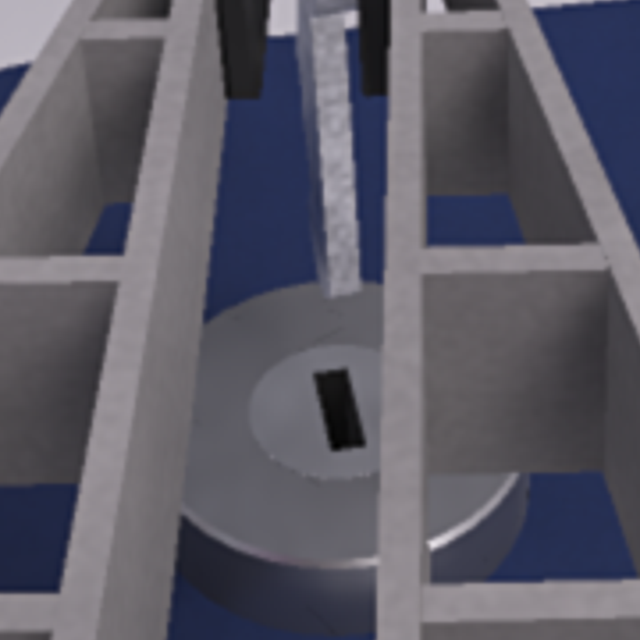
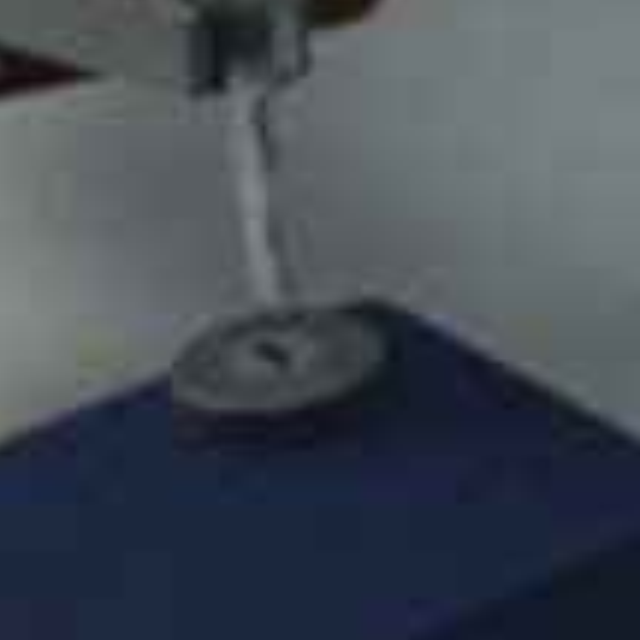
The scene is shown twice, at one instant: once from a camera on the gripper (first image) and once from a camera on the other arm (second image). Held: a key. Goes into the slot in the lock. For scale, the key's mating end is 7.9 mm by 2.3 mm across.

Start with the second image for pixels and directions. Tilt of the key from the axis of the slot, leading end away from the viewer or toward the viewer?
toward
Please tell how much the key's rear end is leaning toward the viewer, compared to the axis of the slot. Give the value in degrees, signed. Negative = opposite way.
-4
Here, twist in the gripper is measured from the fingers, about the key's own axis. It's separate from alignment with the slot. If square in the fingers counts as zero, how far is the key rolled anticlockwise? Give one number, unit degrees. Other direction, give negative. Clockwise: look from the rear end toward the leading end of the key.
15
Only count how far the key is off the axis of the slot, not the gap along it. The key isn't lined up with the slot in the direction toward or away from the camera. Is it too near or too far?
Too near
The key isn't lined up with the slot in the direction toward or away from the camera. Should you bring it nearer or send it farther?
Farther
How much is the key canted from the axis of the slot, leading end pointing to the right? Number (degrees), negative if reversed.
-2
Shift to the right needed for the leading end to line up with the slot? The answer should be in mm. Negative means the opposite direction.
-1.2
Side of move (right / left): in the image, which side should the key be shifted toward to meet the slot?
Left
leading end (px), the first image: [336, 286]
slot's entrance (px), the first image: [339, 409]
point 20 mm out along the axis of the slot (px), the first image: [338, 205]
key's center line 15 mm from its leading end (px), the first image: [325, 135]
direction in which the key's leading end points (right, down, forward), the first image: [0.02, 0.85, 0.52]
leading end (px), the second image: [275, 303]
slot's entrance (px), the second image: [274, 355]
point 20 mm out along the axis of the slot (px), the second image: [254, 225]
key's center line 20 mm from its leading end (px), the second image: [259, 163]
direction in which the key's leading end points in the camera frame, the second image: [0.14, 0.87, 0.47]
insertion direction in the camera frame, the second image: [0.17, 0.83, 0.53]
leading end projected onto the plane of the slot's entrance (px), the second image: [284, 364]
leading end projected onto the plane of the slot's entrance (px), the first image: [336, 377]
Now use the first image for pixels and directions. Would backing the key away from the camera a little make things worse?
Yes
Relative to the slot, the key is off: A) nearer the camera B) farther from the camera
B
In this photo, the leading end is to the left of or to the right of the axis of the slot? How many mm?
0.2 mm left
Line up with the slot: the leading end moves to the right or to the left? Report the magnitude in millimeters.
0.2 mm right
